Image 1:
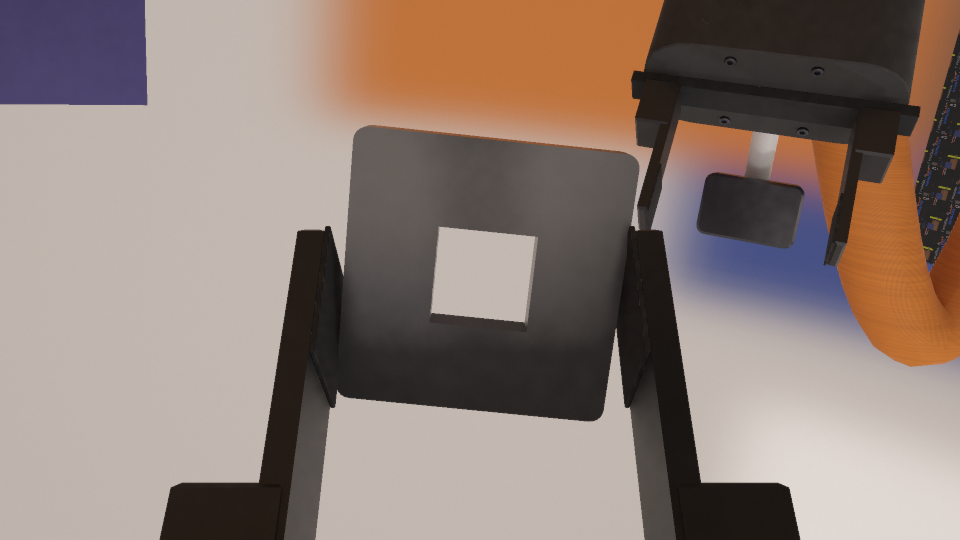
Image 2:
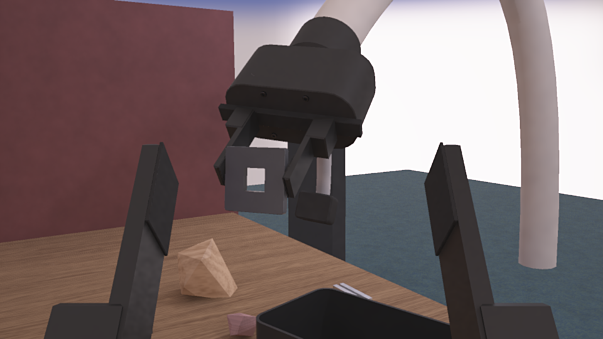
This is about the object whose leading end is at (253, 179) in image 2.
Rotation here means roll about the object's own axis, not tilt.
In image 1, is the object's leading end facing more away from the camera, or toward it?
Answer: Away
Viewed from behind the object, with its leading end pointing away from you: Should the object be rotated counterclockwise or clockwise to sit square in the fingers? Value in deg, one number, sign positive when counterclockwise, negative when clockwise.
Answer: 6.0
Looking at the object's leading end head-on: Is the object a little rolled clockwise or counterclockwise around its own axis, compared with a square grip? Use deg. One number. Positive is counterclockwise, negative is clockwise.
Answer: 6.0
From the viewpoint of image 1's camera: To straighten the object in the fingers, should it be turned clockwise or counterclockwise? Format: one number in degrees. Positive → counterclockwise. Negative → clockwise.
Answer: 6.0
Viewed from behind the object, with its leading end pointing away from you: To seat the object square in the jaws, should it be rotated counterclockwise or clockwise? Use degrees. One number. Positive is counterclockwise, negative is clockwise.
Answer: 6.0
